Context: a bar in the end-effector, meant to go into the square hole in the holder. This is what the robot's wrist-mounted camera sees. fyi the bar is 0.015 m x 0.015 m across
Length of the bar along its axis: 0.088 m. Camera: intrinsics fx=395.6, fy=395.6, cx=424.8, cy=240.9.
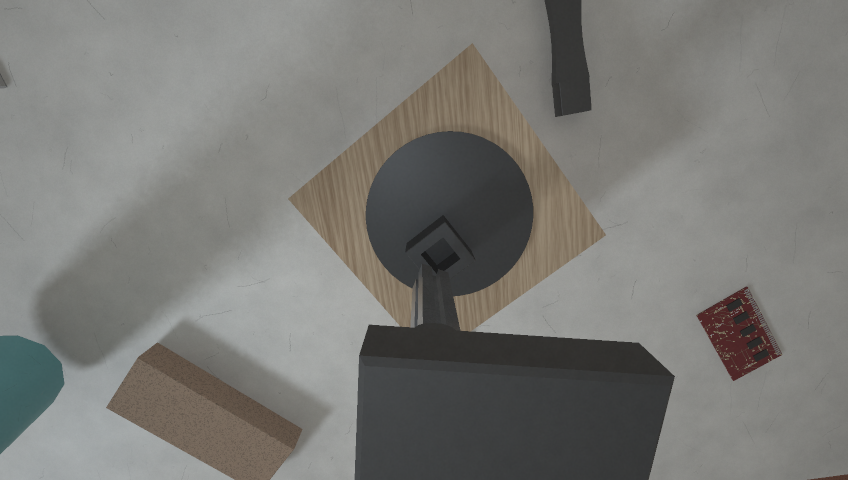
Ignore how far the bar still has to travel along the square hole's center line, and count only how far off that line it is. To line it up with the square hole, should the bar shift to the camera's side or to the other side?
the camera's side
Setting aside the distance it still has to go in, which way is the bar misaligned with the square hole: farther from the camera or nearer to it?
Farther
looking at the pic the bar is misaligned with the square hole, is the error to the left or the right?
to the left
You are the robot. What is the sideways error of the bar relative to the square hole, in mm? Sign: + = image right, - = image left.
-7.0 mm
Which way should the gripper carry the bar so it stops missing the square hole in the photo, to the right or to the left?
It should carry it to the right.
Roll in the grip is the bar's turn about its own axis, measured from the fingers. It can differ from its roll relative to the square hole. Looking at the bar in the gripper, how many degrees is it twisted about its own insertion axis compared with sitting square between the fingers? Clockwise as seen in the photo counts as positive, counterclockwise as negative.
16°
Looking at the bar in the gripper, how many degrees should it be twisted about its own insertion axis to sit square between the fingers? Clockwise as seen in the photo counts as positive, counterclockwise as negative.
-16°
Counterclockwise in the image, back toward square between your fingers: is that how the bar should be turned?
Yes
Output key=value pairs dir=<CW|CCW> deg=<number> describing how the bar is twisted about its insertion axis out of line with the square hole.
dir=CCW deg=31
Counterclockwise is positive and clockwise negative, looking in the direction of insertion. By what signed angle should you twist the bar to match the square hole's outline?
-31°
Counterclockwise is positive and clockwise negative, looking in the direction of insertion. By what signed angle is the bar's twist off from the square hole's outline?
+31°
